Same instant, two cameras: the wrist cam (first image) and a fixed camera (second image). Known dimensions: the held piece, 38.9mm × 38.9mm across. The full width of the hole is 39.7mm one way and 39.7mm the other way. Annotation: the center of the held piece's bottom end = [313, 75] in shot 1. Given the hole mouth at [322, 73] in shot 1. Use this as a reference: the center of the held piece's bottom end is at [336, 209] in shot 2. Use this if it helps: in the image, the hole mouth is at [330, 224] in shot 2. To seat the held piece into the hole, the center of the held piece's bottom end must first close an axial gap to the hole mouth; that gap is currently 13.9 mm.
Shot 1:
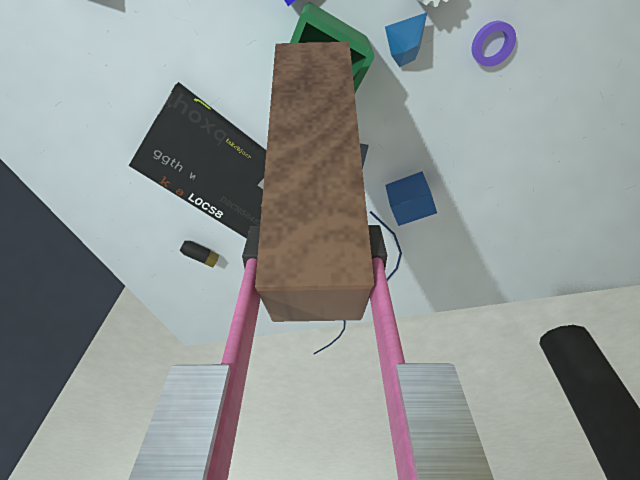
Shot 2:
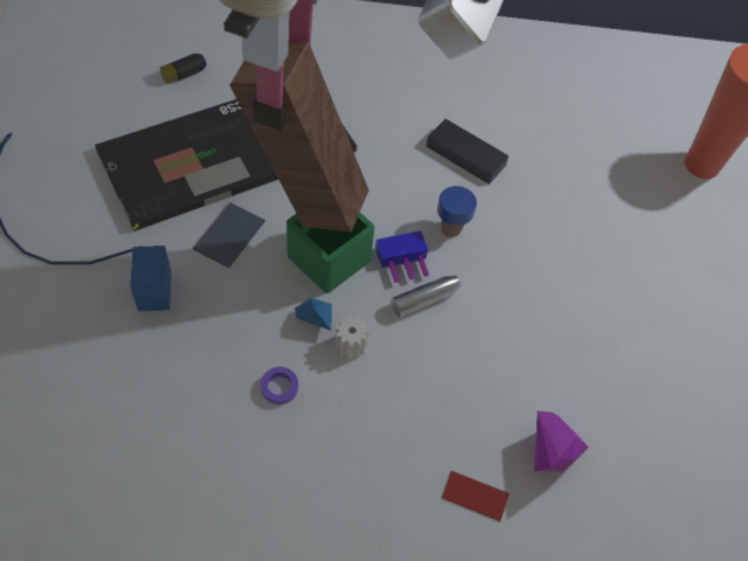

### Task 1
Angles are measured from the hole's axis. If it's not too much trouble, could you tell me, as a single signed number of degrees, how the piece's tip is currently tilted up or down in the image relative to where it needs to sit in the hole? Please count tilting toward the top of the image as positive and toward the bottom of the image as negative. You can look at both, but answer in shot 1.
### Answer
+19.4°

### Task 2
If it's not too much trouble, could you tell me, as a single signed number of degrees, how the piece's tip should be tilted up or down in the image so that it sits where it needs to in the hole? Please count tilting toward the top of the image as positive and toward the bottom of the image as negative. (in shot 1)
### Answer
-19.4°

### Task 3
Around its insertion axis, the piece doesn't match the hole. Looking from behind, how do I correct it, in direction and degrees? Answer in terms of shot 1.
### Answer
Clockwise by 26.9°

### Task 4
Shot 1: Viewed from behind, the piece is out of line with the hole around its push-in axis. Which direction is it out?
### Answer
Counterclockwise

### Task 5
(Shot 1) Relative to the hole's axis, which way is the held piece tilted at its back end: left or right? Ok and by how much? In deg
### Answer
2.3 degrees right

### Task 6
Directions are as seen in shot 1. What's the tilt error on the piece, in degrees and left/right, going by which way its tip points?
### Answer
2.3° left

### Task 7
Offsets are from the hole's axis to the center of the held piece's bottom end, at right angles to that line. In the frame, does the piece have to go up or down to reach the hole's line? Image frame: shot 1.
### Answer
It has to go down in the frame.

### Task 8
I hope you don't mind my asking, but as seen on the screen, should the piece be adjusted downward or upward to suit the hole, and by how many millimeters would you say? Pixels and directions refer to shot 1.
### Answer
Downward, 2 mm

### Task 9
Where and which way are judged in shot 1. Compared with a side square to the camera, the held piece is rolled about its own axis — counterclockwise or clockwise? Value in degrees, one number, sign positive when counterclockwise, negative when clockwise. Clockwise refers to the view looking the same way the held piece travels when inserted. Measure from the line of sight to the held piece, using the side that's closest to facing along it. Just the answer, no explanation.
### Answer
1.0

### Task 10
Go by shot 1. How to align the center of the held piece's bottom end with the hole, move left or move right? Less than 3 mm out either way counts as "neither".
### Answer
Right
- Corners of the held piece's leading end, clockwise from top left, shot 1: [277, 44], [347, 42], [343, 101], [284, 103]
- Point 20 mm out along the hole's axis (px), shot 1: [321, 83]
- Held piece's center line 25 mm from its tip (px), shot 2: [326, 186]
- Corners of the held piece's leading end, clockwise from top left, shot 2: [323, 188], [367, 192], [350, 231], [305, 226]
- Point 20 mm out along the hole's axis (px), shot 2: [331, 208]
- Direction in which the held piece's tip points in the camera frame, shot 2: [0.26, 0.58, 0.77]
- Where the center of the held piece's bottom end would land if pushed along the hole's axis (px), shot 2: [336, 220]
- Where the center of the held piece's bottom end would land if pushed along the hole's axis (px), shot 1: [314, 68]

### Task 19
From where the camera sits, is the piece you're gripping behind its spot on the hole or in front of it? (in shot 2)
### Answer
Behind

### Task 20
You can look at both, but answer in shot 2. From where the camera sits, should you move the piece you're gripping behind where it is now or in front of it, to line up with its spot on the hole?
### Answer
In front
